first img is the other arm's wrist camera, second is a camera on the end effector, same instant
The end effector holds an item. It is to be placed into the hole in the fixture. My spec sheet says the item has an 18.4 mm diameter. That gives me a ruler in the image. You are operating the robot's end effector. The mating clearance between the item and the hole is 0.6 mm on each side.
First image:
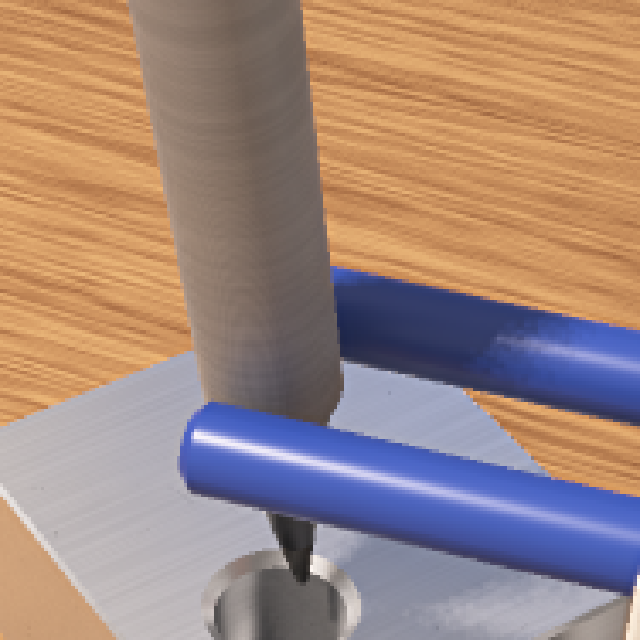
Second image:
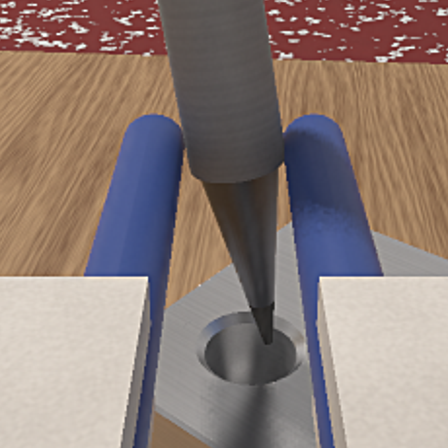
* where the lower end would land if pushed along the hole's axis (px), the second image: (268, 352)
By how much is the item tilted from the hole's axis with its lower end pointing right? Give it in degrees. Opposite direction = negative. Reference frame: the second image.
9
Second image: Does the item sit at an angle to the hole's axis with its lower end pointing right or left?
right
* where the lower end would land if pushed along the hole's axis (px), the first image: (302, 592)
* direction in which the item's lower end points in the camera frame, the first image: [0.10, 0.52, 0.85]
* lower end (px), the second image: (268, 342)
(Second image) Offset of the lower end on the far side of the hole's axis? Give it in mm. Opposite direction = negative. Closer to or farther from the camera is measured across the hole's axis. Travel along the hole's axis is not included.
-1.9
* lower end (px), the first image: (302, 579)
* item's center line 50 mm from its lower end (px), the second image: (230, 118)
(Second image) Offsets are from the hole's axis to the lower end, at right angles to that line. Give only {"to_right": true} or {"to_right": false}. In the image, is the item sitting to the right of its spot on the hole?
{"to_right": true}
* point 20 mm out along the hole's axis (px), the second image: (251, 266)
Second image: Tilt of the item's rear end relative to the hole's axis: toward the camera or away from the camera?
away
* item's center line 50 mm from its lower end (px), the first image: (266, 340)
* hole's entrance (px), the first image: (281, 605)
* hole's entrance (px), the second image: (250, 345)
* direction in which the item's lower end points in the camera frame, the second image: [0.15, 0.93, 0.34]
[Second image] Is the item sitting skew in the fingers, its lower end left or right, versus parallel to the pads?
right
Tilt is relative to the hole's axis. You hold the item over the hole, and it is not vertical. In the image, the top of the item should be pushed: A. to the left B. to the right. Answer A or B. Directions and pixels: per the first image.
B
